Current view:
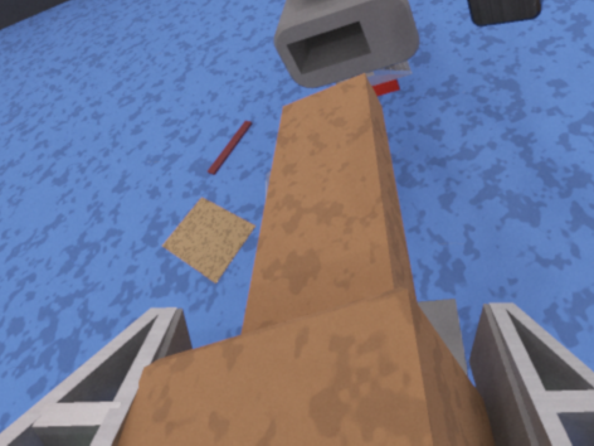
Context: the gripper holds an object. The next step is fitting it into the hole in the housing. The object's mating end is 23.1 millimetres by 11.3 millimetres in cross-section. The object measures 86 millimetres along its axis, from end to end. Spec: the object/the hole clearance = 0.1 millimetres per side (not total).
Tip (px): [332, 106]
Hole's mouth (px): [329, 48]
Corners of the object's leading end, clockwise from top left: [282, 106], [364, 72], [381, 106], [303, 136]
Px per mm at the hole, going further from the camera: 2.9
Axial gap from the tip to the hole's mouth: 23 mm
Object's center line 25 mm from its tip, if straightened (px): [329, 181]

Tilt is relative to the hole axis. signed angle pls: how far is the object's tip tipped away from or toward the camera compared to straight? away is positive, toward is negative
+2°

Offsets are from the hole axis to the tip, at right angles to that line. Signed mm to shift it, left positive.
2 mm

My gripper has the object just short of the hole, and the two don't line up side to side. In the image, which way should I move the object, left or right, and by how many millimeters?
Left, 2 mm

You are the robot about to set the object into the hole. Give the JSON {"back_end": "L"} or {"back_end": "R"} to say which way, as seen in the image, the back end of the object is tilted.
{"back_end": "R"}

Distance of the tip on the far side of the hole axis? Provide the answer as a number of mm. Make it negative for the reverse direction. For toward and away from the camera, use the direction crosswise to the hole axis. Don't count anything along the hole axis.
4

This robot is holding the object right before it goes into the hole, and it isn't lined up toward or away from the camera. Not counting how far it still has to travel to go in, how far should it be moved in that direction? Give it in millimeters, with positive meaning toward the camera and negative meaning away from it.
+4 mm

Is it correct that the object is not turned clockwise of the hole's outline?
Yes

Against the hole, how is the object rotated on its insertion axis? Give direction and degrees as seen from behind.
Anticlockwise 5°

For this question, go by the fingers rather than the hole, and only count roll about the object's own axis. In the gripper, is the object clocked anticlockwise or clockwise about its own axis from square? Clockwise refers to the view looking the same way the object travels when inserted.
Anticlockwise

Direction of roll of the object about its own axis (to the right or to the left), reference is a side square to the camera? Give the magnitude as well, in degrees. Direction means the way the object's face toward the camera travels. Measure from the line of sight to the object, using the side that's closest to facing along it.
26 deg left
